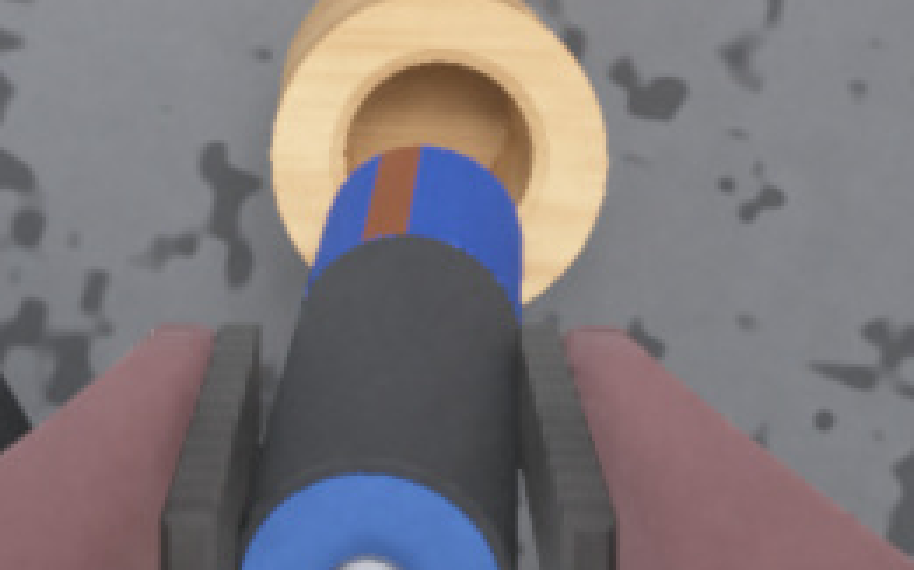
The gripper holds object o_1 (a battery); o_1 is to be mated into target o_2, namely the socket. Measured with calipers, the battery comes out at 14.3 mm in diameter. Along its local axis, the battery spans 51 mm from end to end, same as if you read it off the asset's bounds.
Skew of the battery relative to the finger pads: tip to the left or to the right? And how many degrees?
right, 4°
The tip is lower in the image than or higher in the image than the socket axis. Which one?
lower
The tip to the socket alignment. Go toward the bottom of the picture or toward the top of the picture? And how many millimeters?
up, 3.5 mm
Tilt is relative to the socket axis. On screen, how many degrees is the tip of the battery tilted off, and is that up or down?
8°, up
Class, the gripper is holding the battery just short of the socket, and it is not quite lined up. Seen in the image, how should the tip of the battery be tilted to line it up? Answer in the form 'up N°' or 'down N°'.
down 8°
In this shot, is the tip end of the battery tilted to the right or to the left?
It's tilted to the right.
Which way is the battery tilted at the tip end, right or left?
Right
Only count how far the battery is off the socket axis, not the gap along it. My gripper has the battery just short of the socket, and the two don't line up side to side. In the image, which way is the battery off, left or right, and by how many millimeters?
Left, 1.9 mm
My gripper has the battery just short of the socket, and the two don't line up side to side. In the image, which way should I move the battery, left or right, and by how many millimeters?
Right, 1.9 mm
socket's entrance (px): x=439, y=159
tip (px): x=423, y=240
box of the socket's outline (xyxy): [344, 64, 534, 254]
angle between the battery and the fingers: 9°
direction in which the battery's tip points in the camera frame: [0.08, -0.14, 0.99]
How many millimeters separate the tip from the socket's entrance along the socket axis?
Can't tell exactly from nearly end-on: roughly 5 to 23 mm. A look from the side would settle it.
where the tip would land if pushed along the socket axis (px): x=415, y=203
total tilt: 10°
